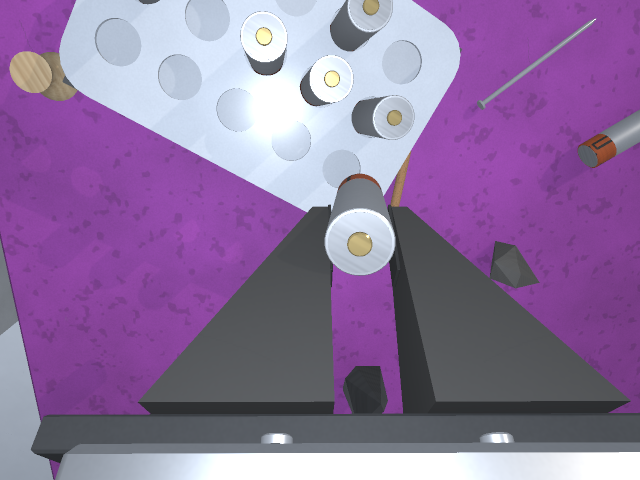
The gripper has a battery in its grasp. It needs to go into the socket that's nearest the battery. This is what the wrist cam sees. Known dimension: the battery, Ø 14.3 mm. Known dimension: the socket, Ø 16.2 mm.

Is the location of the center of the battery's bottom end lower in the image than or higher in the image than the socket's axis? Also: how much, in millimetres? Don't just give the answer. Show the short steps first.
Tip at (359,196), socket at (341,169)
Gap along the axis ≈ 45.2 mm
Pushed straight in, it lands at (338,176)
Its miss has a component of 6.8 px down in the image
Scale that way ≈ 2.4 px/mm
Offset = 6.8 / 2.4 = 2.8 mm
So: Lower, 2.8 mm

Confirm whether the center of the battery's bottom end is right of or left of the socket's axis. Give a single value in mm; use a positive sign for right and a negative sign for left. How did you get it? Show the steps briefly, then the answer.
Tip at (359,196), socket at (341,169)
Gap along the axis ≈ 45.2 mm
Pushed straight in, it lands at (338,176)
Its miss has a component of 3.6 px left
Scale that way ≈ 2.36 px/mm
Offset = 3.6 / 2.36 = 1.5 mm
So: -1.5
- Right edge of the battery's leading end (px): (382,196)
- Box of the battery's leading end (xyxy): [337, 173, 382, 217]
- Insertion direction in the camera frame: [-0.11, -0.29, 0.95]
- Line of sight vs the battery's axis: 11°
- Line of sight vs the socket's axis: 12°
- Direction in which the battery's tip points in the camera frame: [0.09, -0.29, 0.95]
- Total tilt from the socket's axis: 11°
